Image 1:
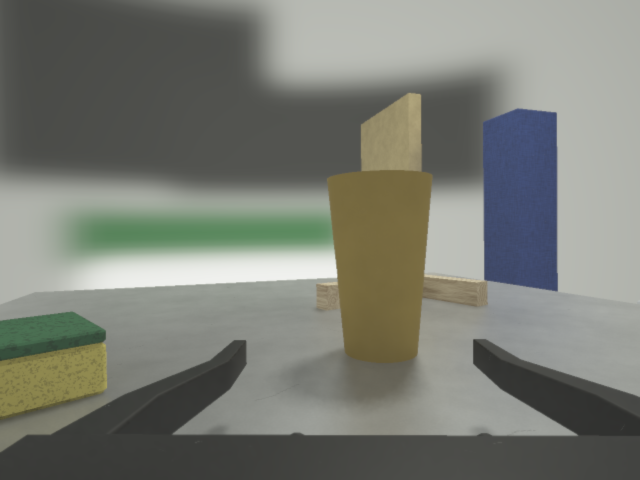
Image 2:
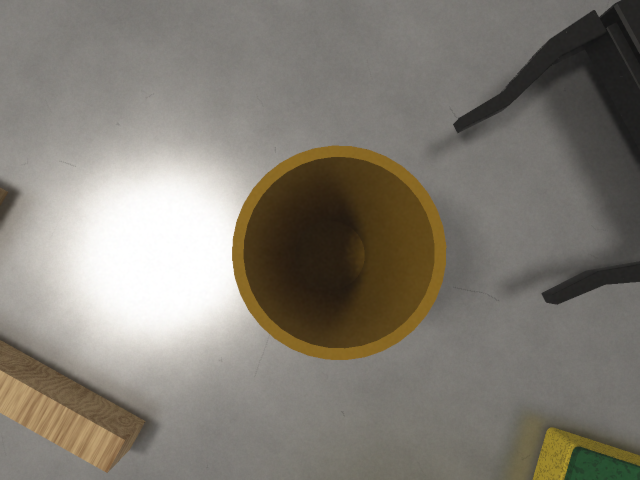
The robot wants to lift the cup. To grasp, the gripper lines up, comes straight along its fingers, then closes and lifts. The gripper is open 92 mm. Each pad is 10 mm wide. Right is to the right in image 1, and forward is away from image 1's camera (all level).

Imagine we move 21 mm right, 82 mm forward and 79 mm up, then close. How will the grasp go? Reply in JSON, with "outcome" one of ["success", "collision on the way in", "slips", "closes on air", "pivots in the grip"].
{"outcome": "success"}

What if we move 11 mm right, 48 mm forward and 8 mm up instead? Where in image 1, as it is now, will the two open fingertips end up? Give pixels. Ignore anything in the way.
(284, 309) and (458, 308)

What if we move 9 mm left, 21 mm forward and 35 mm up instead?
(235, 263) and (435, 261)
